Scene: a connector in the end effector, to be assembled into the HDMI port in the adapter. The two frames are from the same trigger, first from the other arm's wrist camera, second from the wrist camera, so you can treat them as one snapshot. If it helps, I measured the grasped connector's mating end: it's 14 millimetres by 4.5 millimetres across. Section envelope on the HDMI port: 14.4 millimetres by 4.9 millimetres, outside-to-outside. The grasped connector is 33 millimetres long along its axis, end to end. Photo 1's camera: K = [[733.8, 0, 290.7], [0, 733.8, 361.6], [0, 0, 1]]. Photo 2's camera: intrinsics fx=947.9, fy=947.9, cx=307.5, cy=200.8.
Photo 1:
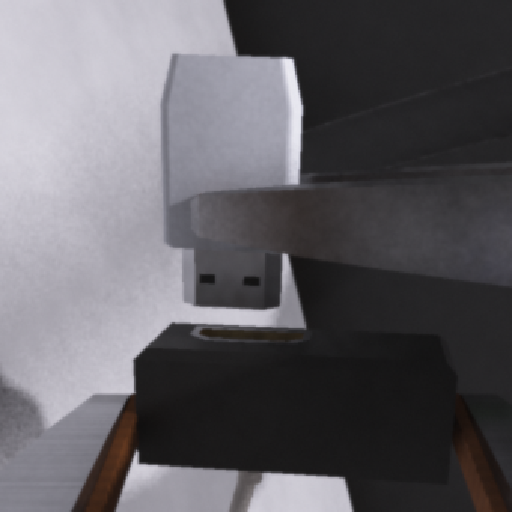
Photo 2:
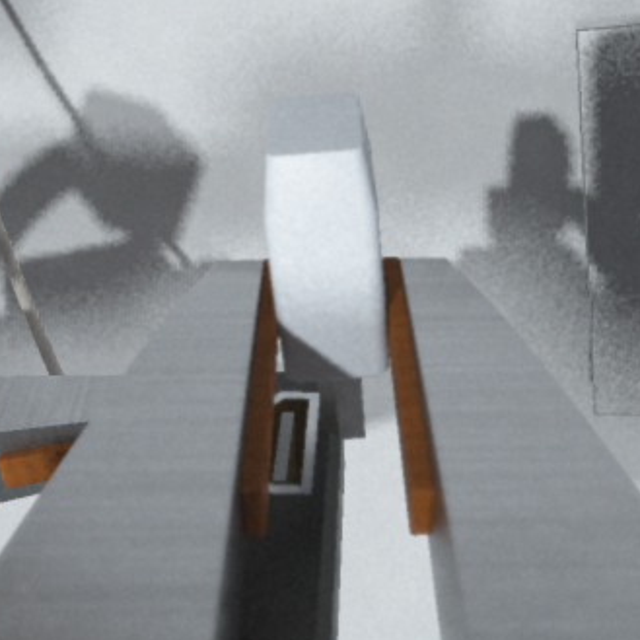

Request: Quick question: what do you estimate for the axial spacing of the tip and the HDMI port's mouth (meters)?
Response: 0.0028 m
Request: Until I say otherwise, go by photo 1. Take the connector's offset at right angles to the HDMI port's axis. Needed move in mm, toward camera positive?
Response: 6.9 mm
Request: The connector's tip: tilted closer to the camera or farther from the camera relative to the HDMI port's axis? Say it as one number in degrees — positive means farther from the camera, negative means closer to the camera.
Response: 5
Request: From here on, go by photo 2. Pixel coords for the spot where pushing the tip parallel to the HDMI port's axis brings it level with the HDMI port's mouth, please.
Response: (342, 418)
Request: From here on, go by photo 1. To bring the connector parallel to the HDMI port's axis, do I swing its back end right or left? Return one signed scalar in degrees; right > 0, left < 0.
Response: -1
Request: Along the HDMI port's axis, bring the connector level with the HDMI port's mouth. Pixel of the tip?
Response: (231, 322)
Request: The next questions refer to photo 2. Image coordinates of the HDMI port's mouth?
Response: (283, 439)
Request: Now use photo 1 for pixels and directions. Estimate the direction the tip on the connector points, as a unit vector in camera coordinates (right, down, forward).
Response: [-0.04, 0.92, 0.38]
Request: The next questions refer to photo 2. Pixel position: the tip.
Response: (342, 398)
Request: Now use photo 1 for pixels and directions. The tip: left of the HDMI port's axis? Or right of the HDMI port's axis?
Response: left
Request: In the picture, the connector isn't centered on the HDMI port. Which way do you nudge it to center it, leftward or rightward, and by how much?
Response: Rightward, 2.6 mm
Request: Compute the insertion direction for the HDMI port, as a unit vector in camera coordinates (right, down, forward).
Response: [-0.02, 0.95, 0.30]
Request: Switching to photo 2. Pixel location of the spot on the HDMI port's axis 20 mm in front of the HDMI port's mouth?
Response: (277, 280)
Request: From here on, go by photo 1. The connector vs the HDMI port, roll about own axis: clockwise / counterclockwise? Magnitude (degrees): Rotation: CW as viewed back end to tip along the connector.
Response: counterclockwise, 3°
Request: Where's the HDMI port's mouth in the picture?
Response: (250, 335)
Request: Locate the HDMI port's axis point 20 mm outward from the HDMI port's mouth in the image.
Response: (250, 185)
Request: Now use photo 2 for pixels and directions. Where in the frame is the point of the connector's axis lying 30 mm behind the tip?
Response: (317, 152)
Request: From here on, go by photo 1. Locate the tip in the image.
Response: (231, 304)
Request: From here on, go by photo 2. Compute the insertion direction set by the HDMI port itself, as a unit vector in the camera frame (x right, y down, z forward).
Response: [0.02, 0.90, 0.43]
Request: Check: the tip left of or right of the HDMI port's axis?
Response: right
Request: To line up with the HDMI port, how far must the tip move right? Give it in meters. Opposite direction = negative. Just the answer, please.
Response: -0.0066
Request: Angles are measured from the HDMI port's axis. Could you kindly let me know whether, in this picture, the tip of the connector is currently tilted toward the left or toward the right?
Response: The tip is tilted toward the right.
